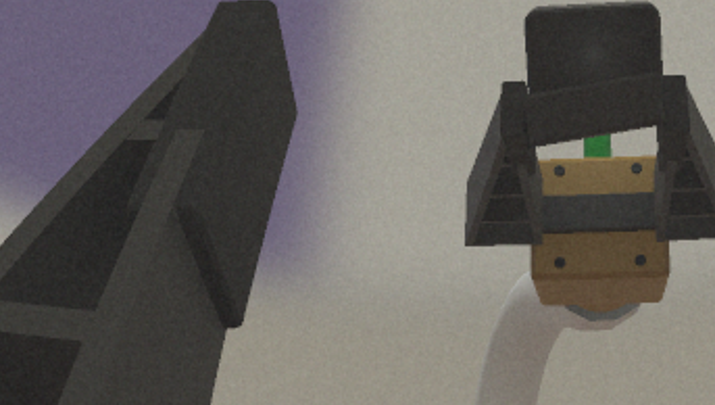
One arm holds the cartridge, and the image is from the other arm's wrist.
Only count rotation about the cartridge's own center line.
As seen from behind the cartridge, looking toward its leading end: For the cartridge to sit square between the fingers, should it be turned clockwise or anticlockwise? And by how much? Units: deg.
8° anticlockwise
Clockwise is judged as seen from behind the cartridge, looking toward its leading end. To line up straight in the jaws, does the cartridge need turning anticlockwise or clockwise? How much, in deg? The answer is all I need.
8° anticlockwise
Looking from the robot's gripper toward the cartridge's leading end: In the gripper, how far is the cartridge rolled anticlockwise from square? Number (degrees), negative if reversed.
-8
